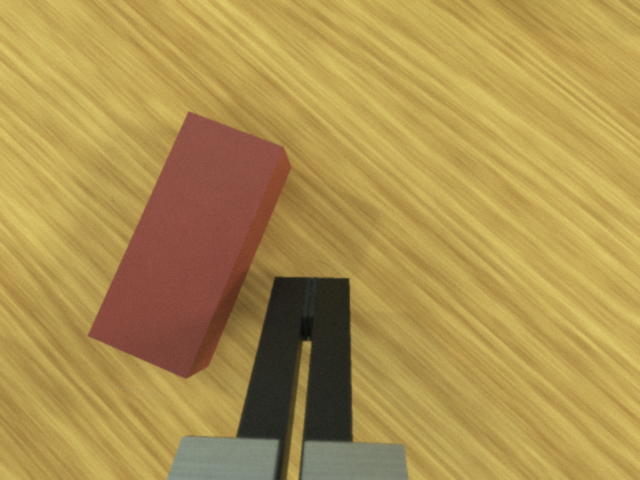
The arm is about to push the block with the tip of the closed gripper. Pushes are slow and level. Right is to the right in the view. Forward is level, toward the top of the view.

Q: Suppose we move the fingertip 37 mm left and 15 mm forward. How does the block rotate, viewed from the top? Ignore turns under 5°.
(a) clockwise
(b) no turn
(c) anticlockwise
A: b

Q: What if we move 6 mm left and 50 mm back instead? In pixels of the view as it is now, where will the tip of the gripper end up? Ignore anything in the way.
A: (295, 430)

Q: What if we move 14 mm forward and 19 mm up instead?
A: (309, 245)
